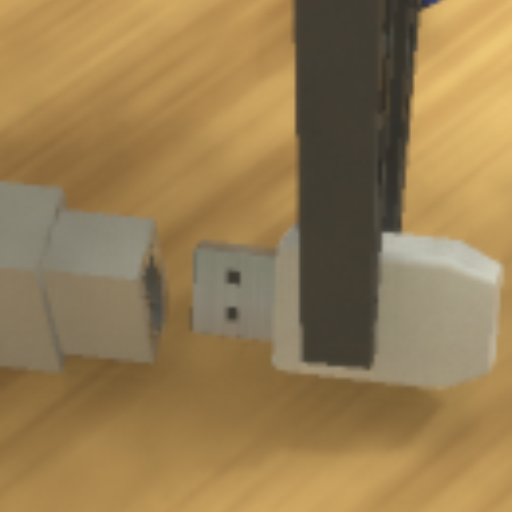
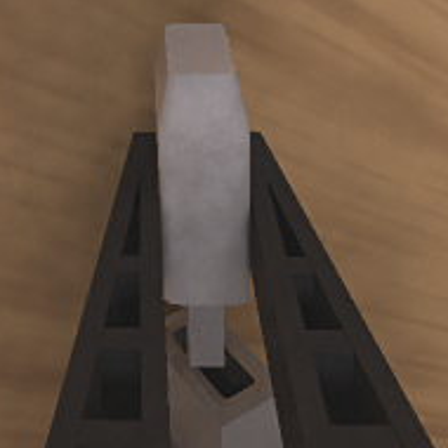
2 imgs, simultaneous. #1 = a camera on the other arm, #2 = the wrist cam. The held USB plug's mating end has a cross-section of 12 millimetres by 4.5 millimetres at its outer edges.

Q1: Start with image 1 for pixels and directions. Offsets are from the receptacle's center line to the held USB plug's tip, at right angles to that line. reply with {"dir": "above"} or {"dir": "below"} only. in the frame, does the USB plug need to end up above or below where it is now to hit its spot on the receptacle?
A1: {"dir": "below"}
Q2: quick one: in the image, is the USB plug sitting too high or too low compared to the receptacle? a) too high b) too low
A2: a
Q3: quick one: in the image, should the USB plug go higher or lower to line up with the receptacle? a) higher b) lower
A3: b
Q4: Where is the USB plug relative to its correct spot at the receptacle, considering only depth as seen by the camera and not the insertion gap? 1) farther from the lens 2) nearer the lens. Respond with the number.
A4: 1
